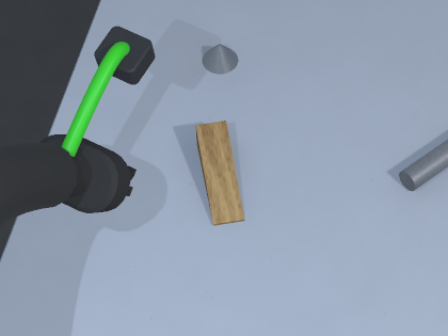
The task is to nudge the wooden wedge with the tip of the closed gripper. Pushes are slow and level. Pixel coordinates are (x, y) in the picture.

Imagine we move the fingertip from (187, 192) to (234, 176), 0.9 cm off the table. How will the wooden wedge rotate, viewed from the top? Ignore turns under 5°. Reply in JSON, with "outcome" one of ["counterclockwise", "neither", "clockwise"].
{"outcome": "counterclockwise"}
